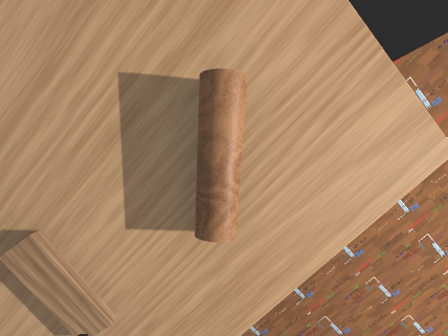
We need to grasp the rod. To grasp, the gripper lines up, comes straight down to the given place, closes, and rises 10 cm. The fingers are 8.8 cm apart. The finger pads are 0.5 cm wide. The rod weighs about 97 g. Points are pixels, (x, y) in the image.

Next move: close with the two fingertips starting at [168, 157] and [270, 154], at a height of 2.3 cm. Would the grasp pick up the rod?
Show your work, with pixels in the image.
Way in: clear.
The fingers overlap it by 1.6 cm from their tips.
Width at the pads: 3.8 cm
Once gripped, the pads press on it about 15° from head-on.
Weight: about 97 g
Center of mass: [219, 163], 0.6 cm horizontally from the middle of where it's gripped
The pads can hold that.
Answer: Yes.
